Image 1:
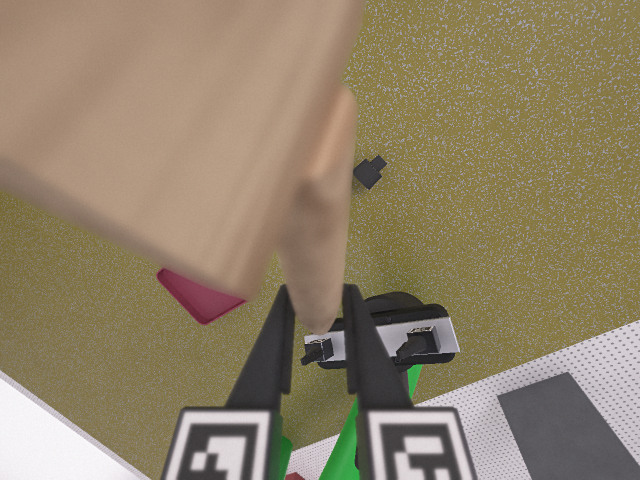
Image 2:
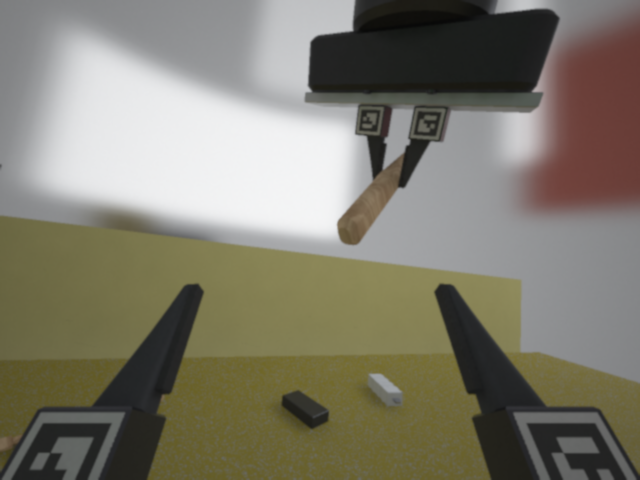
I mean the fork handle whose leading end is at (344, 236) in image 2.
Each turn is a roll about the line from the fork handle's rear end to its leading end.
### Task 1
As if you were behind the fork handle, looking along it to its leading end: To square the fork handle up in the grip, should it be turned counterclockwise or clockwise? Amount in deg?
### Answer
Counterclockwise, 17°

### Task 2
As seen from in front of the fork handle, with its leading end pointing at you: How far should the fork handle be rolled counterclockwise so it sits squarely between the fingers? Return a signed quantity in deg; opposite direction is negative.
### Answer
-17
